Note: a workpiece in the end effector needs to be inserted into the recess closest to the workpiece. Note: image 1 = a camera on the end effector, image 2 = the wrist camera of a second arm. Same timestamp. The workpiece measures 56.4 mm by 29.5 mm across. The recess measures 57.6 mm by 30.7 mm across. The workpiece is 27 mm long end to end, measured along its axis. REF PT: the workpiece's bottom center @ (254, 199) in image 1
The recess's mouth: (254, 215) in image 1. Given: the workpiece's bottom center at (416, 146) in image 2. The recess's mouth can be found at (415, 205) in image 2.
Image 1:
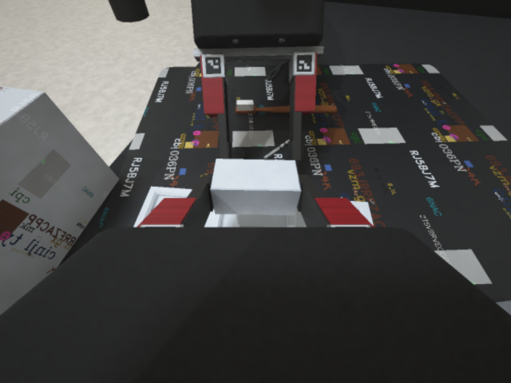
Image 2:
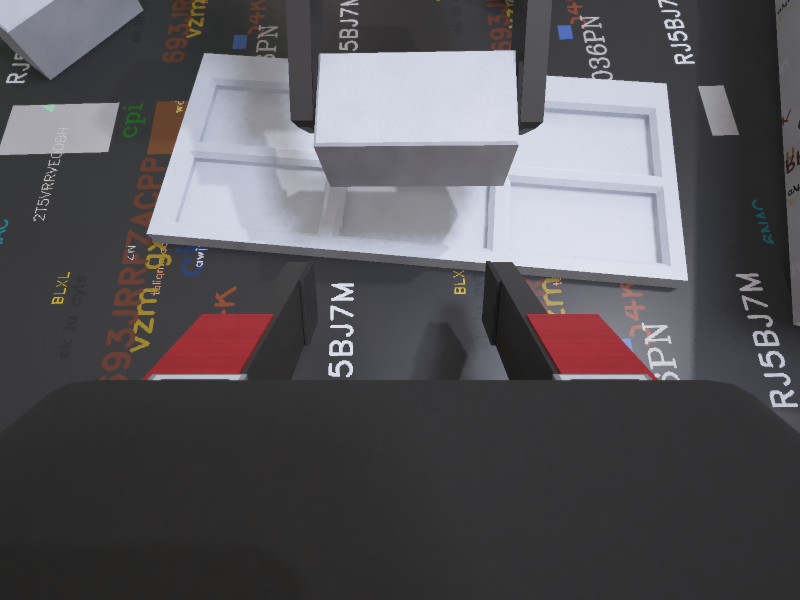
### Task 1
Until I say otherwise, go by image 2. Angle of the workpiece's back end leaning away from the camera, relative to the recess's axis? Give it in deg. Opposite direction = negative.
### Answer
-8.2

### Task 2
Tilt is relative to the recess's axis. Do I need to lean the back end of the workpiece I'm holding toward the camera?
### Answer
No.

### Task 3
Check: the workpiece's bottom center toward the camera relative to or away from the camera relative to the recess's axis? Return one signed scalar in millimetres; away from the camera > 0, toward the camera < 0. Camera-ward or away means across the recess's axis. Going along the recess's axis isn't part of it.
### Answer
3.2

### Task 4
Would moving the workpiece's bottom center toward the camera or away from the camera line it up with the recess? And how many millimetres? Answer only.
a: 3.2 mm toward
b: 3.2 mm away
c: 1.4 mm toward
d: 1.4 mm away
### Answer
a

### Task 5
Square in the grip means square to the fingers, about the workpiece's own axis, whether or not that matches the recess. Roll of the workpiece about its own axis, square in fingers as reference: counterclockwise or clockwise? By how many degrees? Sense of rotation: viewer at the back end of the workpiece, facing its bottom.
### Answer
counterclockwise, 0.1°

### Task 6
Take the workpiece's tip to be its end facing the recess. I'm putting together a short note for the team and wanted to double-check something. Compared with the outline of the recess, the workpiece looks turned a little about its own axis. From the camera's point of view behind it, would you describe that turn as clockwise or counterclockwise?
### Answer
Counterclockwise

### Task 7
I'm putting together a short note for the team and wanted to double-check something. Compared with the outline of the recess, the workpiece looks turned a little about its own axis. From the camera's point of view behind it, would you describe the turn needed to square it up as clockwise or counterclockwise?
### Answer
Clockwise
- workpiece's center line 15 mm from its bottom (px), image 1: (255, 185)
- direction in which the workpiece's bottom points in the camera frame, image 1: [-0.03, 0.67, 0.74]
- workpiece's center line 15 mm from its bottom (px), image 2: (416, 120)
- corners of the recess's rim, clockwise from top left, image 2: (349, 166), (490, 177), (487, 246), (337, 233)
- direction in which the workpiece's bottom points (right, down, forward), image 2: [0.04, 0.21, 0.98]
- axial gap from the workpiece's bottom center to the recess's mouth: 31.7 mm
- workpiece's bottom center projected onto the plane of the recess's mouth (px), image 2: (415, 198)
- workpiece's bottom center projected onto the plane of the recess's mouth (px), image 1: (254, 218)
